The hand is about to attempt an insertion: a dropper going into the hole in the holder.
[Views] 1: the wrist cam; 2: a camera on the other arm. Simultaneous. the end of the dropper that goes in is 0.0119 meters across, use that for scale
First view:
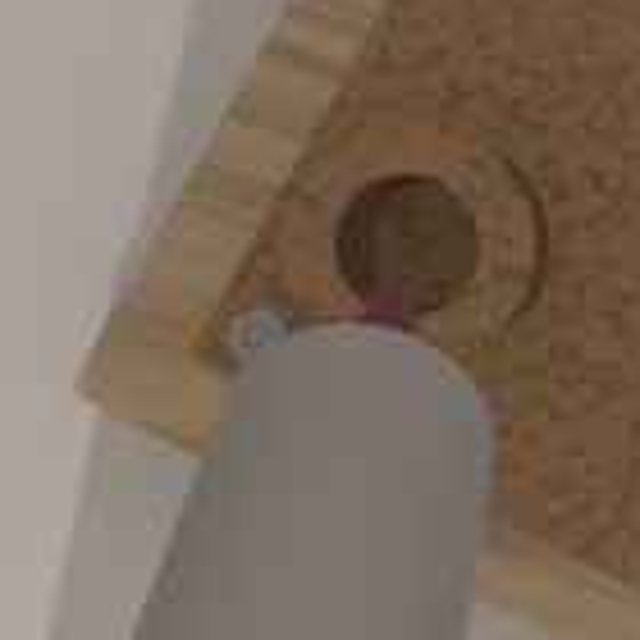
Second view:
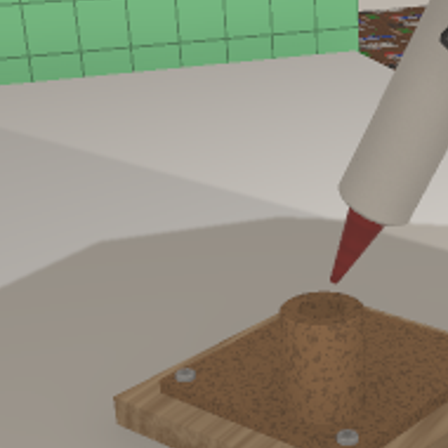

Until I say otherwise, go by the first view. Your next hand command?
Swing the dropper's tail end 26° toward the top of the picture, pivoting on its tip. Move the dropper 3.5 mm toward the top of the picture. Then slide it straight in.
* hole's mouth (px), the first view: [407, 245]
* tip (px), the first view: [398, 285]
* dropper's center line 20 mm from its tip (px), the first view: [367, 402]
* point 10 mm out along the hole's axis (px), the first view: [393, 245]
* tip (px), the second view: [333, 281]
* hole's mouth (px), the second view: [321, 308]
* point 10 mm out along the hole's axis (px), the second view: [320, 274]
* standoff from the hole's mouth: 8.0 mm
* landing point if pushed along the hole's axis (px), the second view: [334, 308]
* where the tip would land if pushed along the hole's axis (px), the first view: [409, 283]
